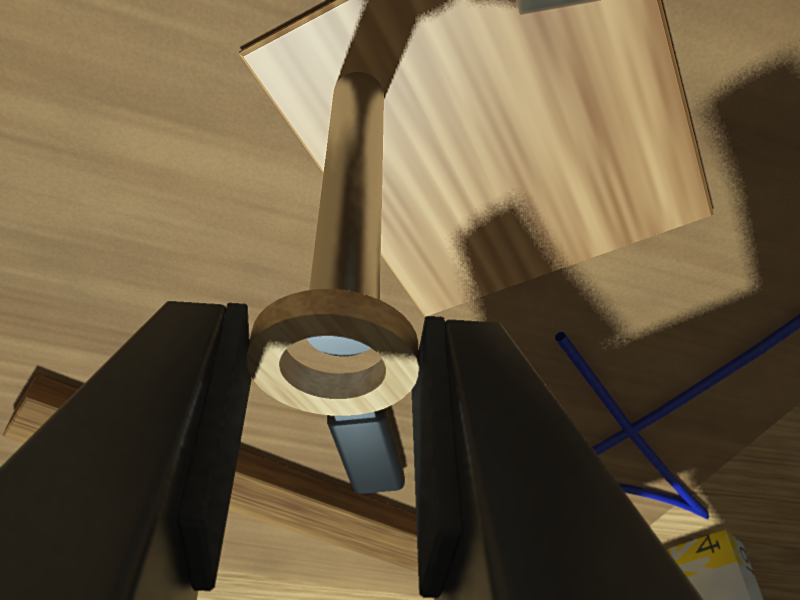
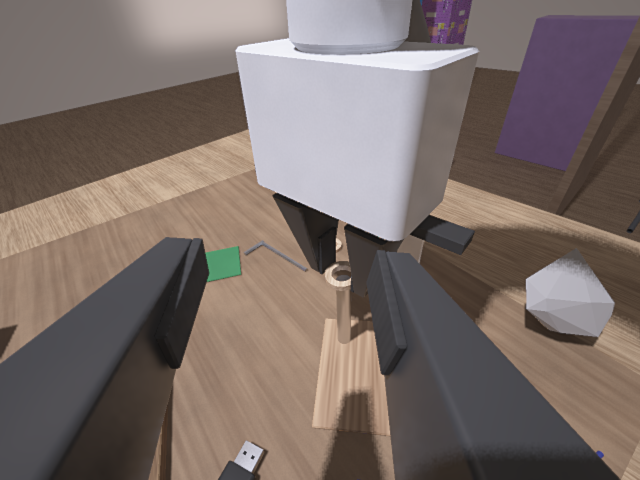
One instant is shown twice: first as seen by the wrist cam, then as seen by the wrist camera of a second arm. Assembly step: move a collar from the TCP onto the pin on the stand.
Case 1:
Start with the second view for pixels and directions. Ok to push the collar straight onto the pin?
No. Tilt the collar's back end 3° to the right and 2° further from the camera, pivoting on its leading end. Then slide it straight on.
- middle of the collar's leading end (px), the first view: (335, 343)
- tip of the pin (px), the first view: (341, 332)
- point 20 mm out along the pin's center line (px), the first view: (332, 466)
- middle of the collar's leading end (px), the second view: (342, 277)
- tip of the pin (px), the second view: (343, 280)
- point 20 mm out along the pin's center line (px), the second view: (343, 256)
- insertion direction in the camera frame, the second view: [0.05, 0.78, 0.63]
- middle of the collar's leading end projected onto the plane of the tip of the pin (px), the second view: (342, 279)
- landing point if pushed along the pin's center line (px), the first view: (336, 331)

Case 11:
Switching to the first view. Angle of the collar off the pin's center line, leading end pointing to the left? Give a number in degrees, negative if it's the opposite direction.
-1
